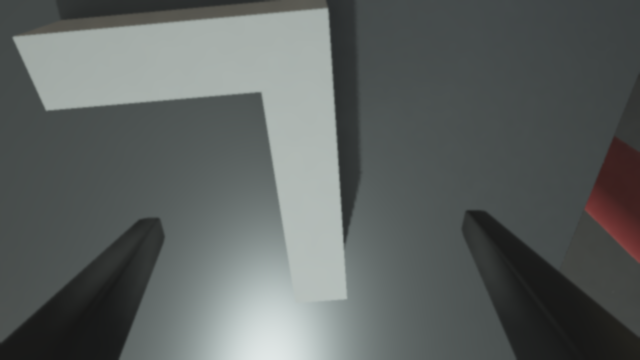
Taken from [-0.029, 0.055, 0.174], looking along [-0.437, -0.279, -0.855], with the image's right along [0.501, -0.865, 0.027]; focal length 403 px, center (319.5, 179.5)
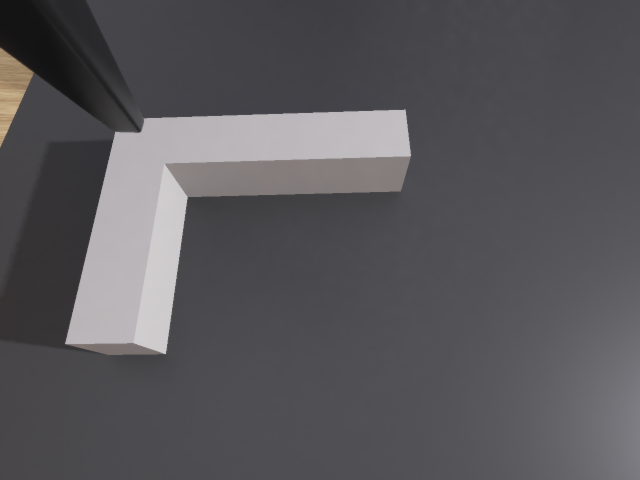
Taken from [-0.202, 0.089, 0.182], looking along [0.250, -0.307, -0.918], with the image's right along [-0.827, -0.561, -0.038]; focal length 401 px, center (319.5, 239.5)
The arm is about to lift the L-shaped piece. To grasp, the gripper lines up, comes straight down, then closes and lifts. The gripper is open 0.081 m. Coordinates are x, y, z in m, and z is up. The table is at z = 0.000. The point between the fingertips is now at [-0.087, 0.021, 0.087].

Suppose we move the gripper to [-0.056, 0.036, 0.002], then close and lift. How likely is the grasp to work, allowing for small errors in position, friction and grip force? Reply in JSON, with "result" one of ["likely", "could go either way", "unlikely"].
{"result": "unlikely"}

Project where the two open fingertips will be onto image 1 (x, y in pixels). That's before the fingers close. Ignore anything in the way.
[215, 31] and [414, 28]
